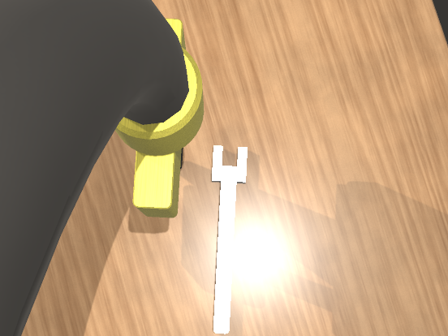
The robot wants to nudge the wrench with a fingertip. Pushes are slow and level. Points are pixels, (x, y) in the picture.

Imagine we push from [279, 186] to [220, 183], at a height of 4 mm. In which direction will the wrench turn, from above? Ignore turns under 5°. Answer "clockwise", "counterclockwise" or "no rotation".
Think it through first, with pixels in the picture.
In the picture, it goes mostly left.
The center of mass is at [226, 230].
The push's line passes above the center of mass.
Pushing left, above the center of mass, turns it counterclockwise.
Answer: counterclockwise
